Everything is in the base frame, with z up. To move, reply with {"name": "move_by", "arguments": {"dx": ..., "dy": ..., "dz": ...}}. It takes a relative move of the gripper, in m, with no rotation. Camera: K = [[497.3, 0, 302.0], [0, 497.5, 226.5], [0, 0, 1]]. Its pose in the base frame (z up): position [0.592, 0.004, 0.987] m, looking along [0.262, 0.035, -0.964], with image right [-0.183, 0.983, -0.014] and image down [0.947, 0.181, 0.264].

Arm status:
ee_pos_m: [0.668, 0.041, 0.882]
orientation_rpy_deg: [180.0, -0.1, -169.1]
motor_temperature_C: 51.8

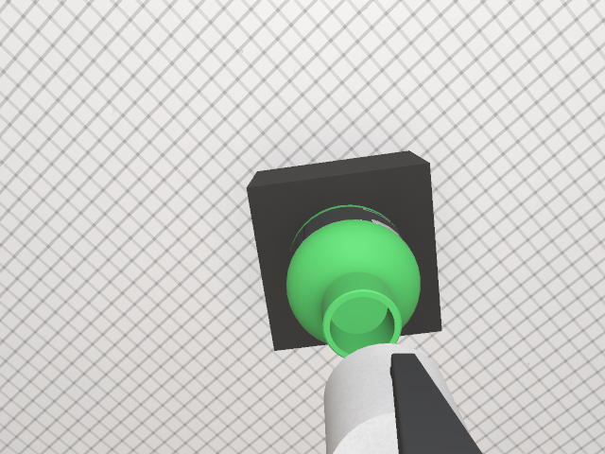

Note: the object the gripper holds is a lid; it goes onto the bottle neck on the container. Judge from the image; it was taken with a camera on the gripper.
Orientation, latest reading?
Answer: [180.0, -0.1, -169.1]
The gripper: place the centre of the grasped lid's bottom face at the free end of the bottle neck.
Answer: {"name": "move_by", "arguments": {"dx": -0.002, "dy": -0.003, "dz": -0.039}}
